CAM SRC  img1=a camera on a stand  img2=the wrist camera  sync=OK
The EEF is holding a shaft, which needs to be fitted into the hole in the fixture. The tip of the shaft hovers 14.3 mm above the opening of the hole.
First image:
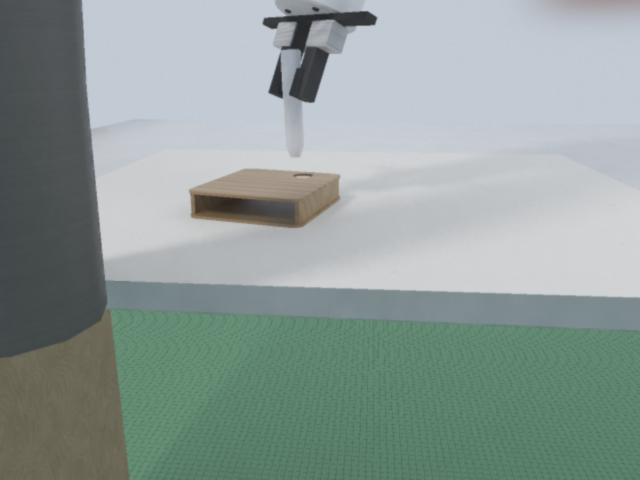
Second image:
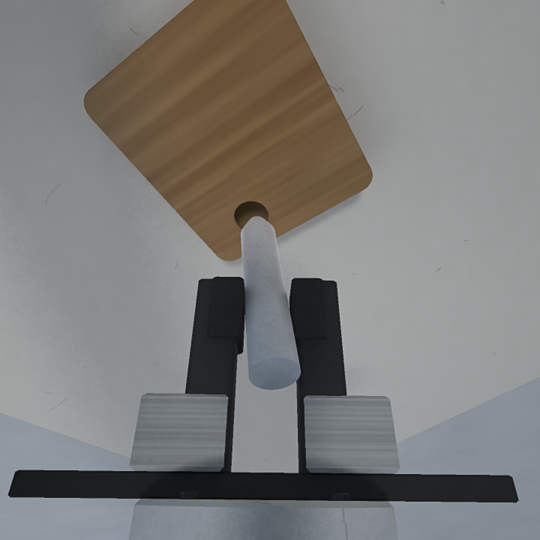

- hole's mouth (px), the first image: (302, 175)
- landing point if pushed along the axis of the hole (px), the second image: (257, 207)
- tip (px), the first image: (295, 157)
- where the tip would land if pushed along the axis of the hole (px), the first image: (295, 175)

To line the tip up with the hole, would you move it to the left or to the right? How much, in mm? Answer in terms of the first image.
right, 5 mm
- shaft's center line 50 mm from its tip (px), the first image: (292, 89)
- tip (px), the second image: (256, 224)

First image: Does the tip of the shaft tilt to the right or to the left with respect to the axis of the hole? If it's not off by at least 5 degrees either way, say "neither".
neither
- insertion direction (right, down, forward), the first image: [0.00, 0.96, 0.29]
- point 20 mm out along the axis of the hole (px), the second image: (250, 240)
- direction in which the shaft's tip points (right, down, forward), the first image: [0.04, 0.97, 0.24]

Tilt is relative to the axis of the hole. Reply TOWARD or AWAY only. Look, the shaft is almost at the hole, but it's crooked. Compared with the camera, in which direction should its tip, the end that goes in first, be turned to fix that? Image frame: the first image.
AWAY

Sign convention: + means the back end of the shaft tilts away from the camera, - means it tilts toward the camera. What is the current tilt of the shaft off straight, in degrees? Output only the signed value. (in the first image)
+3
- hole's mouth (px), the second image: (251, 216)

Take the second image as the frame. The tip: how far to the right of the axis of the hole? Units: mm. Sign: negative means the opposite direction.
3

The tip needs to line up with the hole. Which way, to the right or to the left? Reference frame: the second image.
left
